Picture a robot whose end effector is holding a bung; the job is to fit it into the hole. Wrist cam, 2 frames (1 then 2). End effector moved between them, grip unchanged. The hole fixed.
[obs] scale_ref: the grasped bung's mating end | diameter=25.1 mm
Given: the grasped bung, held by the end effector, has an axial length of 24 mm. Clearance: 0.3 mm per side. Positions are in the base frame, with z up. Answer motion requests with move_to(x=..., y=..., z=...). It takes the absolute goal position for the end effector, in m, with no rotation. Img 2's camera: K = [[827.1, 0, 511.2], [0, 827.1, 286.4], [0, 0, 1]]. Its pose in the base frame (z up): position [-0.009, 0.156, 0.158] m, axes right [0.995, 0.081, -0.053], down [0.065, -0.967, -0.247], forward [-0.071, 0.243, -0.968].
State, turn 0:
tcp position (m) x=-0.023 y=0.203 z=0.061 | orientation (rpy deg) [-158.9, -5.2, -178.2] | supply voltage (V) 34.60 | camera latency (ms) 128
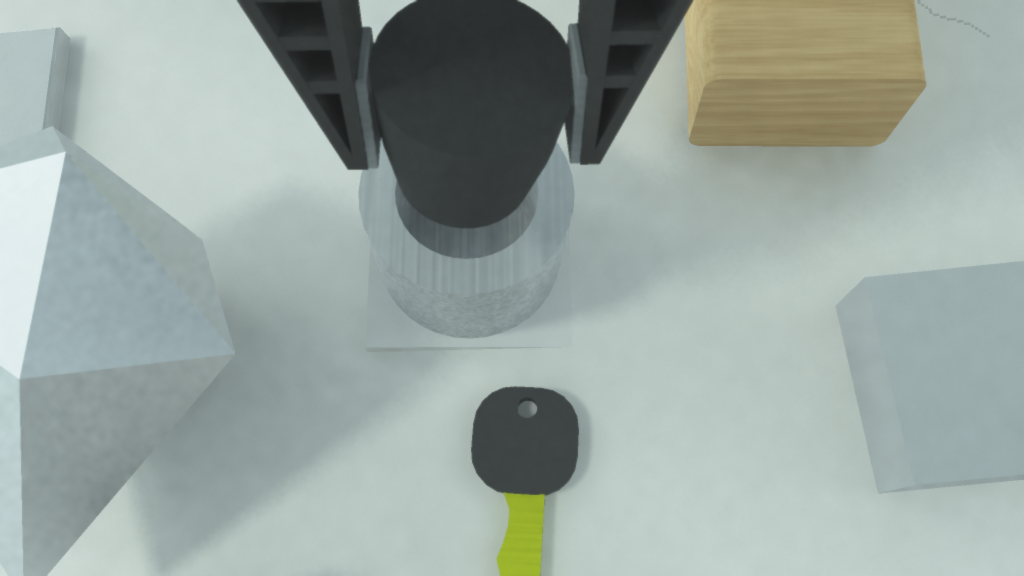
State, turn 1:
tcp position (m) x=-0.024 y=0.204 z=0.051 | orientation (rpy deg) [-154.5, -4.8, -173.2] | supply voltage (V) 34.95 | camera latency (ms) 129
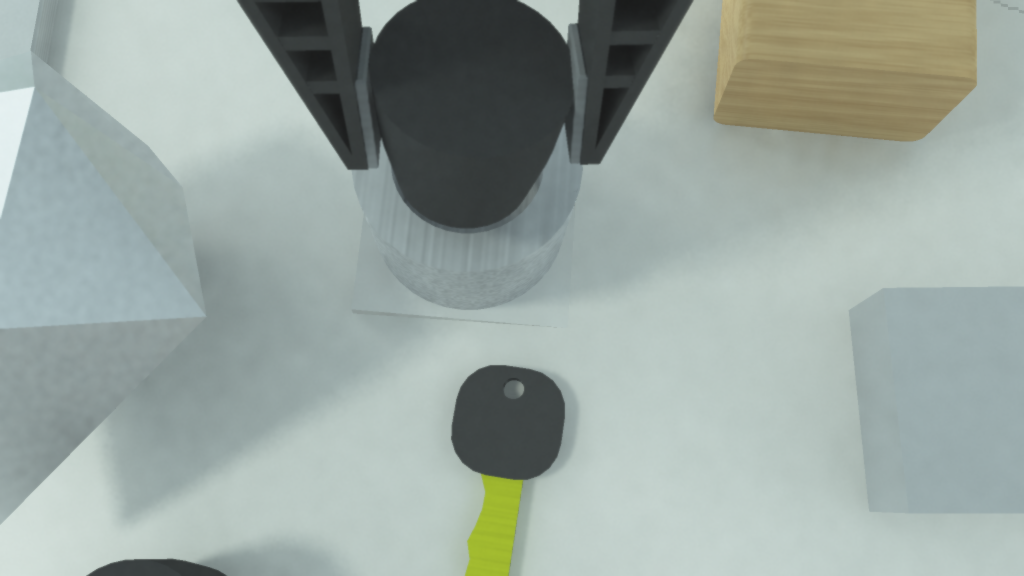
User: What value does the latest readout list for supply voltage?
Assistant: 34.95 V
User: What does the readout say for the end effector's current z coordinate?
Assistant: 0.051 m
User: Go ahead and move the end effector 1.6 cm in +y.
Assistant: move_to(x=-0.024, y=0.220, z=0.051)
